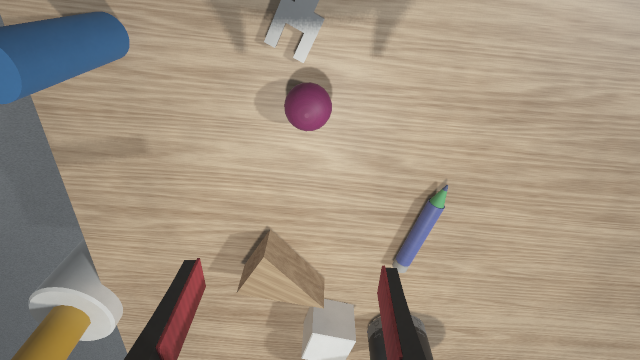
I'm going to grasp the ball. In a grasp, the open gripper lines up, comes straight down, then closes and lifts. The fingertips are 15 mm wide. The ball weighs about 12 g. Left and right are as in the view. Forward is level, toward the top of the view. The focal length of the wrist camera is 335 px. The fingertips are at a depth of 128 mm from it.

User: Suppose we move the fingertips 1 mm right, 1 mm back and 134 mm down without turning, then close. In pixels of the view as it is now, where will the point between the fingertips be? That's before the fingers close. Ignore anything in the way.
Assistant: [310, 134]

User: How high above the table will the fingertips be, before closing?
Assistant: 23 mm

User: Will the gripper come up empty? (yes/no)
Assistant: yes
